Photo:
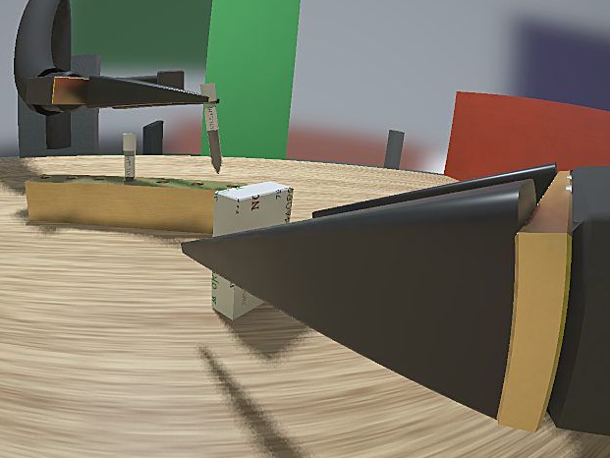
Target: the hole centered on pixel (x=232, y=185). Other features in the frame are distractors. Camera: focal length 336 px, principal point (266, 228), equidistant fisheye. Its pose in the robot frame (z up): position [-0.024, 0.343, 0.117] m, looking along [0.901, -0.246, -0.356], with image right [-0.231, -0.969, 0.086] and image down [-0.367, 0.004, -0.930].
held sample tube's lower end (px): (218, 173)
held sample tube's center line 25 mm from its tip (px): (214, 140)
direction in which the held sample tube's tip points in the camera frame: [0.08, 0.91, 0.40]
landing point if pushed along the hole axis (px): (217, 186)
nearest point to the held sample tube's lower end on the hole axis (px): (233, 172)
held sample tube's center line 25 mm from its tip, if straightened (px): (220, 140)
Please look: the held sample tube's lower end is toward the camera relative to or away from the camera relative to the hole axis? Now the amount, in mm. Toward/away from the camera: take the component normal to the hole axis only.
Hard to tell from this view: somewhere between 15.0 mm toward and 1.0 mm toward. A closer look or another angle would help.
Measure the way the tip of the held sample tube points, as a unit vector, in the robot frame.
[0.01, -0.18, -0.98]
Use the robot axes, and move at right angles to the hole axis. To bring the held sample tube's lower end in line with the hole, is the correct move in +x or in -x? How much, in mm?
Can't tell exactly from this view: probably between 4.0 mm -x and 8.0 mm +x. A closer look or another angle would help.
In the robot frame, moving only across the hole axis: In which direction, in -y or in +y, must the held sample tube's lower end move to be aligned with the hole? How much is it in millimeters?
12.4 mm -y
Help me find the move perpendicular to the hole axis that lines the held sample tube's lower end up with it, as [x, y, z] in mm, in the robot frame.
[3.7, -12.4, 0.0]
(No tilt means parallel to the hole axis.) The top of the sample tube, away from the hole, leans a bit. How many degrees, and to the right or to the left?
10.1° to the left
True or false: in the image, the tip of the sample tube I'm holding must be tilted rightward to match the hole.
False
